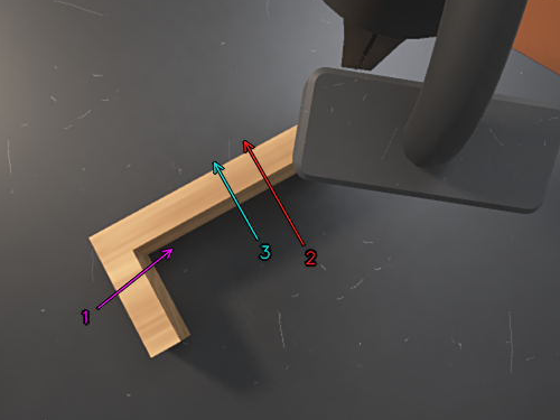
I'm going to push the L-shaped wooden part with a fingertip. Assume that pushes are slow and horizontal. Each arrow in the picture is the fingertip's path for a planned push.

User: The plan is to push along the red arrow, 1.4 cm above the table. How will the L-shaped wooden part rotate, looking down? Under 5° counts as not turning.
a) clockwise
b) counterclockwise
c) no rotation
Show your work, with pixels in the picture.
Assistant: The push goes from (303, 244) to (244, 141).
In the picture, it goes mostly up.
The center of mass is at (208, 216).
The push's line passes right of the center of mass.
Pushing up, right of the center of mass, turns it counterclockwise.
Answer: b
